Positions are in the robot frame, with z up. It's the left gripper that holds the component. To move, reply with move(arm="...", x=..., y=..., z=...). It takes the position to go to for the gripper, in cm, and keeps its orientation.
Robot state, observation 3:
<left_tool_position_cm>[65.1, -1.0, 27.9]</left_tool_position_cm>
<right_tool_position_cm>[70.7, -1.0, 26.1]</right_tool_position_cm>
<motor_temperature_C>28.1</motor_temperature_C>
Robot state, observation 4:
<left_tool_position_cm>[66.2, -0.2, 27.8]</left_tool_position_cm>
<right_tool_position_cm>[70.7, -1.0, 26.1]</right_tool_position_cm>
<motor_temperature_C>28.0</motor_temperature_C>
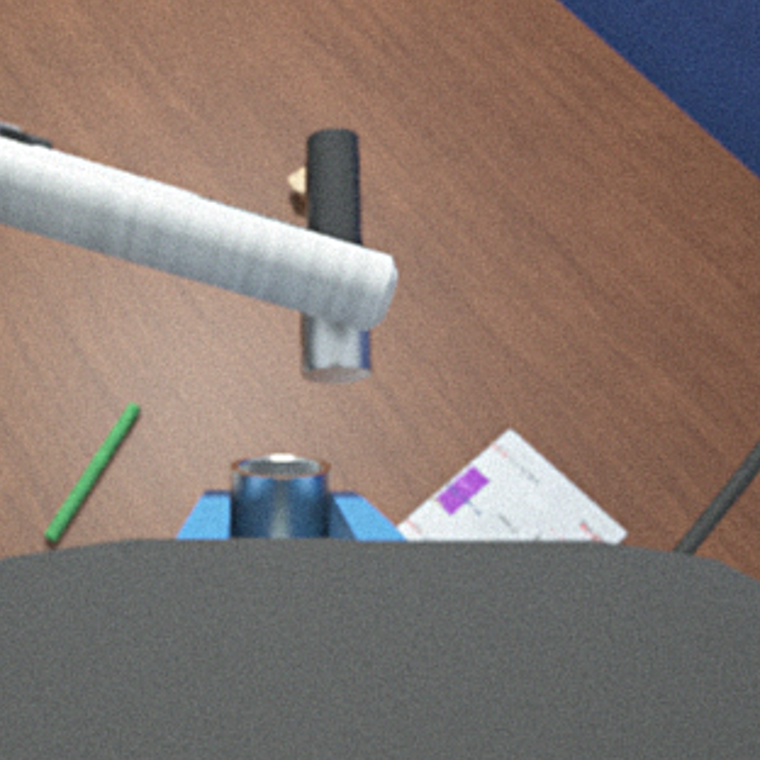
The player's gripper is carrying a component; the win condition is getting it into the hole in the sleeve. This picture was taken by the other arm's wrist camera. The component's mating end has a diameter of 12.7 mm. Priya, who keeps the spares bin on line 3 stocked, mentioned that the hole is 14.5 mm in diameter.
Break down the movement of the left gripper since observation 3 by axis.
[1.1, 0.8, -0.1]

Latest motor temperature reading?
28.0 C

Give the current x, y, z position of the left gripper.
[66.2, -0.2, 27.8]
